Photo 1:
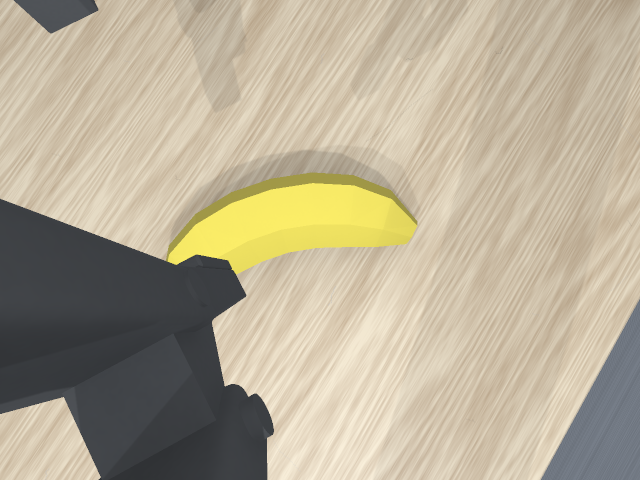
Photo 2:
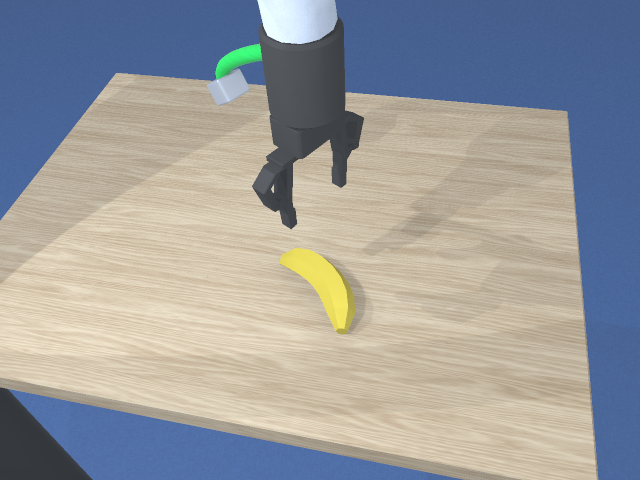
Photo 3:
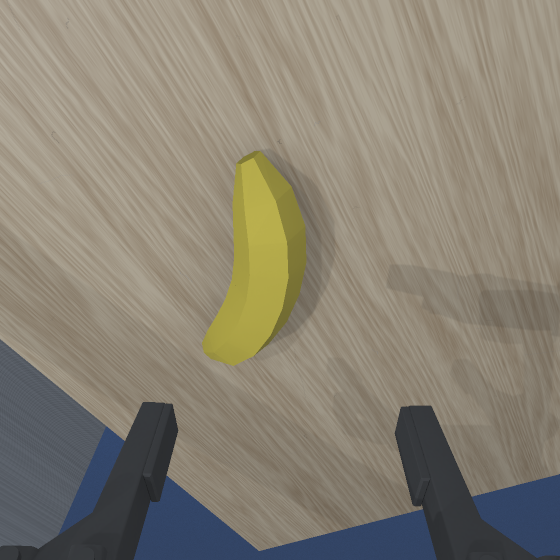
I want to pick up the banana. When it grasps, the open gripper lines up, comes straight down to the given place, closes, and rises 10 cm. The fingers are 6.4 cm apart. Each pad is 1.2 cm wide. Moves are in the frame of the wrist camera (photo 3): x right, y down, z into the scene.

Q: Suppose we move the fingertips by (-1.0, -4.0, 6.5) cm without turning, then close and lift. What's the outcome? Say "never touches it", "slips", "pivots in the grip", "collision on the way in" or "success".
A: never touches it

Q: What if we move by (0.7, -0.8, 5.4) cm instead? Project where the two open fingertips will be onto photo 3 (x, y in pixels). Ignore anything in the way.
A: (223, 354) and (376, 356)

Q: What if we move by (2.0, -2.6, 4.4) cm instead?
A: (255, 313) and (416, 315)

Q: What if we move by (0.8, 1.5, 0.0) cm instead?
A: (203, 468) and (424, 471)

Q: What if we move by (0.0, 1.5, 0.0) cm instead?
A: (176, 467) and (397, 471)
